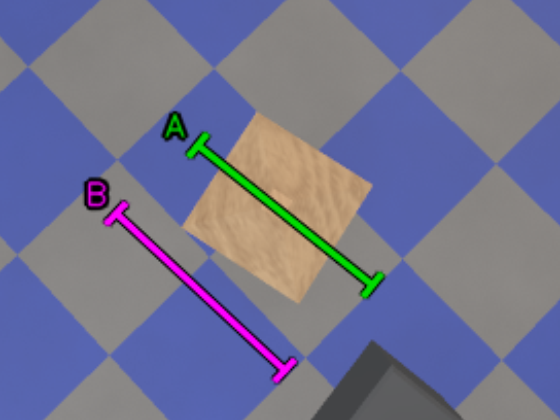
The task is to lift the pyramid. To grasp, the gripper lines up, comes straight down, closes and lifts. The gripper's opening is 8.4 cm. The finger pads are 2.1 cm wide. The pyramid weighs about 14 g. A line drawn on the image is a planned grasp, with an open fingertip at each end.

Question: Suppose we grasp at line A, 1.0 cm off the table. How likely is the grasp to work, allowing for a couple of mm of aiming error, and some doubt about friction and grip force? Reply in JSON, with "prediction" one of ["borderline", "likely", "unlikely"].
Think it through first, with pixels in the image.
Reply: Open fingertips: (197, 145) and (372, 285)
Way in: clear.
The fingers overlap it by 1.0 cm from their tips.
They meet a corner or a slope.
That's too steep for friction to hold.
Answer: {"prediction": "unlikely"}
